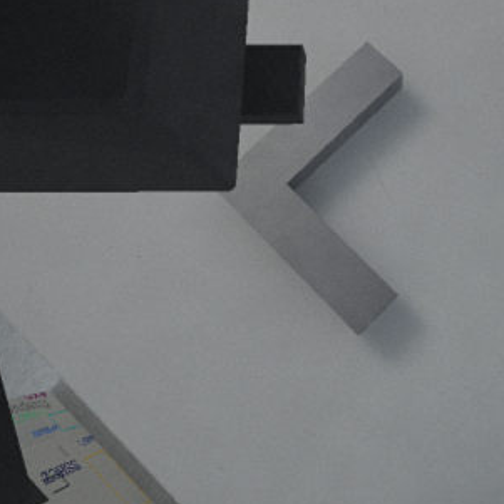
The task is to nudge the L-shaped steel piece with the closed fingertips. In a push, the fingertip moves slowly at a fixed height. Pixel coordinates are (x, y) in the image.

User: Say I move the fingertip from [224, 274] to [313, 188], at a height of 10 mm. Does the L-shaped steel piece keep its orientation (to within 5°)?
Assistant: Yes
